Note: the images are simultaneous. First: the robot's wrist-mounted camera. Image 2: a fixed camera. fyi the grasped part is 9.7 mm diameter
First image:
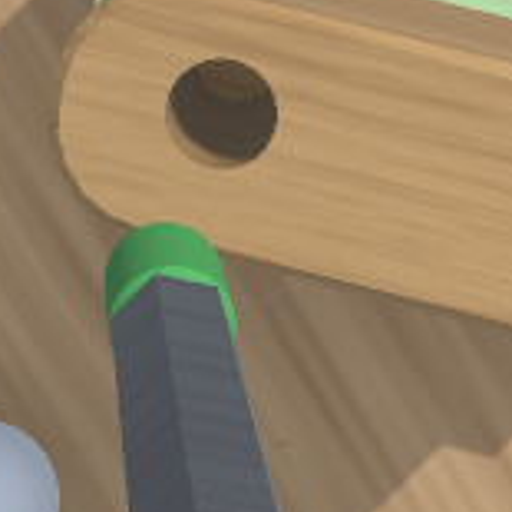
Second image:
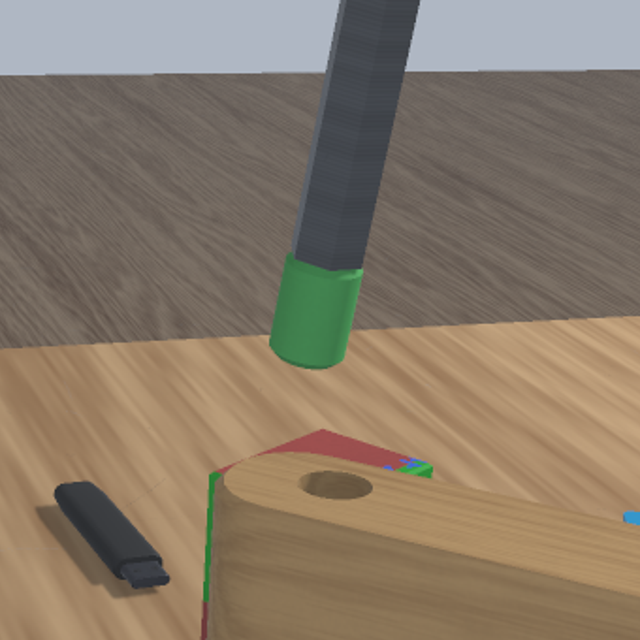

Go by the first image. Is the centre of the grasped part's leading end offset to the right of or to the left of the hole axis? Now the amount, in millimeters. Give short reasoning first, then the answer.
Leading end at [162, 276], hole at [221, 114]
Gap along the axis ≈ 20.6 mm
Pushed straight in, it lands at [181, 219]
Its miss has a component of 38.9 px left
Scale that way ≈ 11.03 px/mm
Offset = 38.9 / 11.03 = 3.5 mm
Final answer: left, 3.5 mm

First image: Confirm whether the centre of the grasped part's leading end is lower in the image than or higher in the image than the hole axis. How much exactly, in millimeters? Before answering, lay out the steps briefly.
Leading end at [162, 276], hole at [221, 114]
Gap along the axis ≈ 20.6 mm
Pushed straight in, it lands at [181, 219]
Its miss has a component of 105.4 px toward the bottom of the picture
Scale that way ≈ 10.9 px/mm
Offset = 105.4 / 10.9 = 9.7 mm
Final answer: lower, 9.7 mm

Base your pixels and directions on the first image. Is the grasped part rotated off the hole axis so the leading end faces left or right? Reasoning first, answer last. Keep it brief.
Leading end at [162, 276]
30 mm back along its center line: [188, 416]
If it were straight, that would be at [125, 390]
The difference has a component of 62.5 px right
At about 14.98 px/mm, that's 62.5 / 14.98 = 4.2 mm
Its rear end leans asin(4.2 / 30) = 8° that way, so its leading end points left
Final answer: left

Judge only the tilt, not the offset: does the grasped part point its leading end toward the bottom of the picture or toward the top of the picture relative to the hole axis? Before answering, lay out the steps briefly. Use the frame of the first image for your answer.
Leading end at [162, 276]
30 mm back along its center line: [188, 416]
If it were straight, that would be at [125, 390]
The difference has a component of 25.5 px toward the bottom of the picture
At about 14.52 px/mm, that's 25.5 / 14.52 = 1.8 mm
Its rear end leans asin(1.8 / 30) = 3° that way, so its leading end points toward the top of the picture
Final answer: up
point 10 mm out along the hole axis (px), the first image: [214, 134]
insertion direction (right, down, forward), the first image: [0.11, -0.17, 0.98]
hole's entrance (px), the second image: [334, 485]
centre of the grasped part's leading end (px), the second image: [305, 356]
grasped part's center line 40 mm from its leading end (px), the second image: [370, 45]
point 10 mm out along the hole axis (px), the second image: [340, 414]
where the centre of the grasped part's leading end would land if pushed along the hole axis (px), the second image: [294, 508]

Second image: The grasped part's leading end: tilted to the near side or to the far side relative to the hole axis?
far side
